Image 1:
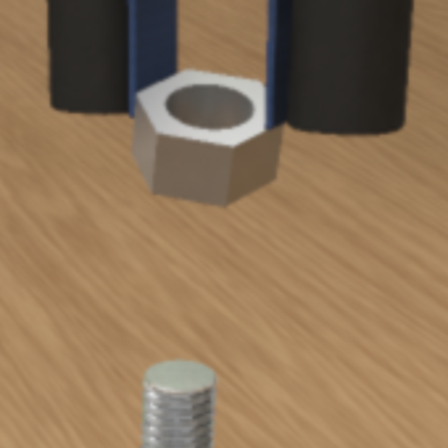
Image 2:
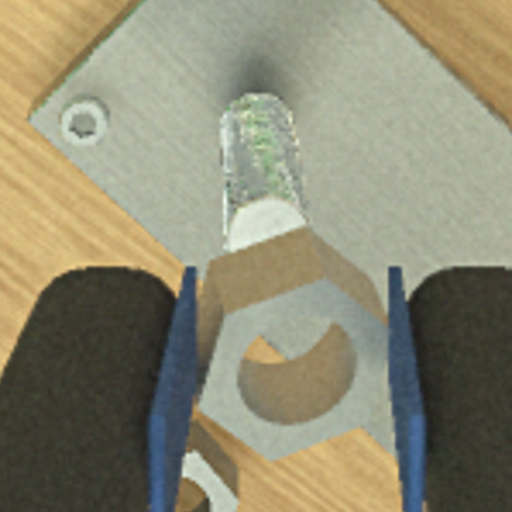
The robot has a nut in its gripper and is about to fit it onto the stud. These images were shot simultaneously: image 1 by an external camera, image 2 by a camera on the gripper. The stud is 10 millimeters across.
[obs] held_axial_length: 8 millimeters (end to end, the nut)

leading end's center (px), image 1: [202, 168]
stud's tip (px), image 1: [180, 374]
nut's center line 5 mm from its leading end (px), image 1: [206, 132]
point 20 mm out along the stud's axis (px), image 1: [185, 228]
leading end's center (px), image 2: [278, 311]
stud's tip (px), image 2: [268, 239]
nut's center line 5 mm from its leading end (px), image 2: [289, 345]
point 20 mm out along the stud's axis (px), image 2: [277, 325]
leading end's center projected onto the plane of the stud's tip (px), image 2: [266, 200]
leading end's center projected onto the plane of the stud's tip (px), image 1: [194, 362]
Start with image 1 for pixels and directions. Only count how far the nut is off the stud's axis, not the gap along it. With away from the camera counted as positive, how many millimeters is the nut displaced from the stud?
4.1 mm
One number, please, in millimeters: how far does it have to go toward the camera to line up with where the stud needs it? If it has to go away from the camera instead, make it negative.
+4.1 mm
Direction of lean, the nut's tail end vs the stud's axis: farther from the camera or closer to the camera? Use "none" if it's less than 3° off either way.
closer
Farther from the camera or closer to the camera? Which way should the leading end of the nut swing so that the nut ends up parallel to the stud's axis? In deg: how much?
closer, 13°
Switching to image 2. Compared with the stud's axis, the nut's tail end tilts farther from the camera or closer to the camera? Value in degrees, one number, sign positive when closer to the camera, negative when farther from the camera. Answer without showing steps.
-11
